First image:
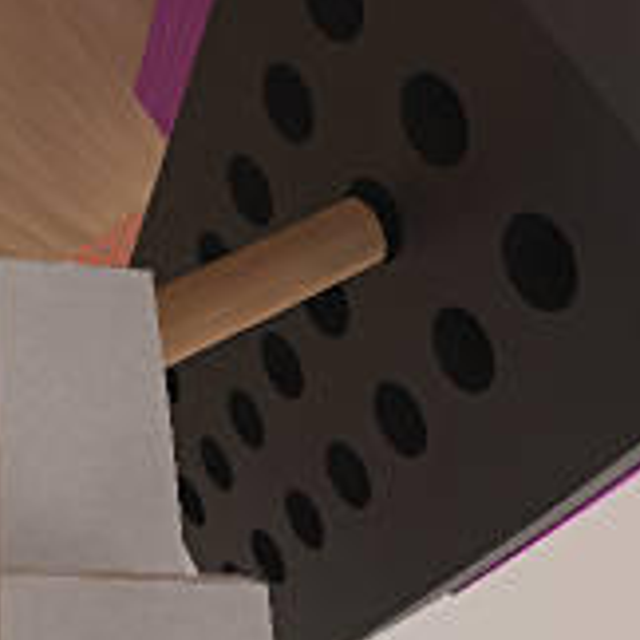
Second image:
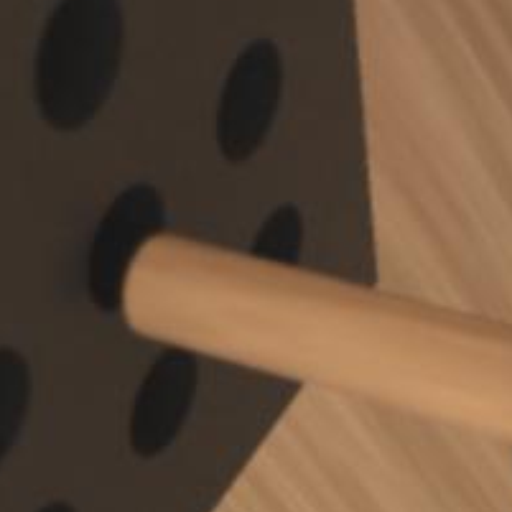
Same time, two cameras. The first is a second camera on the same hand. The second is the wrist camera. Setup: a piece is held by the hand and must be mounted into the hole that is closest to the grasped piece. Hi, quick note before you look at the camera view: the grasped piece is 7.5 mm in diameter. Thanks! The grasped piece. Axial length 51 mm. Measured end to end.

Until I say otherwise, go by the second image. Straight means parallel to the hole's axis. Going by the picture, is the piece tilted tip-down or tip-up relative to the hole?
tip-down

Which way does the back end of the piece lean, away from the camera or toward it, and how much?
Toward the camera, 6.1 degrees.

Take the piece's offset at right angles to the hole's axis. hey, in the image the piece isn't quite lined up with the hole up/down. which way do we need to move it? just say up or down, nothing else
up

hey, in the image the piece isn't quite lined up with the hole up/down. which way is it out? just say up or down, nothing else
down
